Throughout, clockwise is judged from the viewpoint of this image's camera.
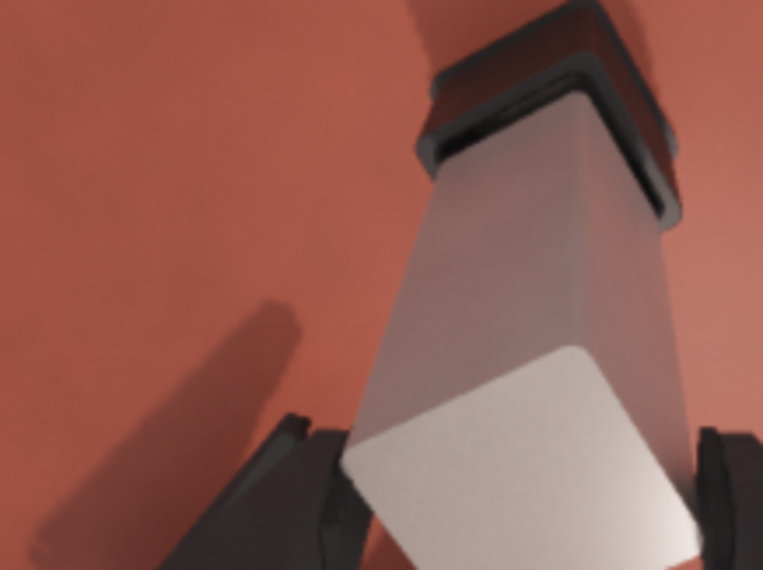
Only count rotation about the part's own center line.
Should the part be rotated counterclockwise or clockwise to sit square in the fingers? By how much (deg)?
Clockwise, 29°
